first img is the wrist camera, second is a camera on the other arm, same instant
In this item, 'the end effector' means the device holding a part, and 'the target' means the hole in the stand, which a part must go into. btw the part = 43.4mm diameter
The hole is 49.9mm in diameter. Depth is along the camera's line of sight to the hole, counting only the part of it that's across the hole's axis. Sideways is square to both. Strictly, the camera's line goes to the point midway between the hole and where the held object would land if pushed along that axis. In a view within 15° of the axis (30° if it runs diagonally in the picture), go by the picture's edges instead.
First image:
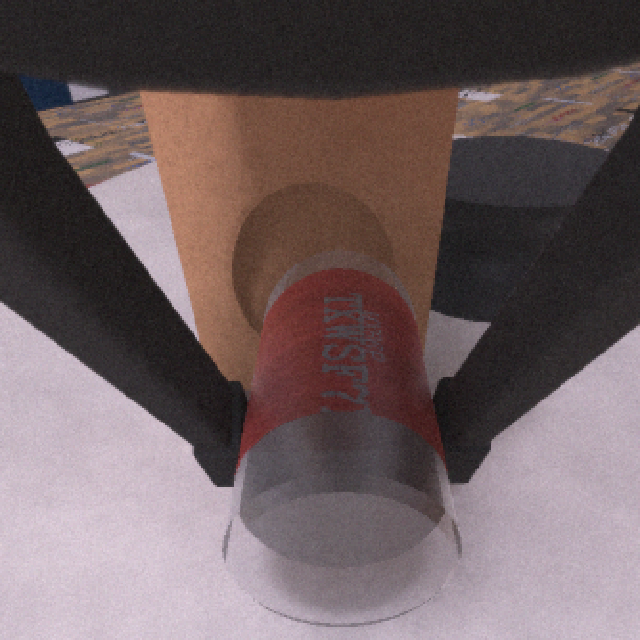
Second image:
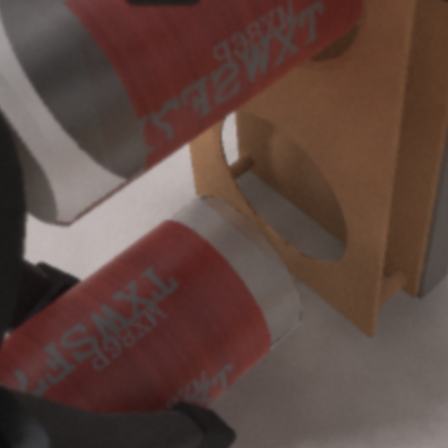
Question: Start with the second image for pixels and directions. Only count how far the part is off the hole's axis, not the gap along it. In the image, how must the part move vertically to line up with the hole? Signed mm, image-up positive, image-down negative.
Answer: +9.3 mm
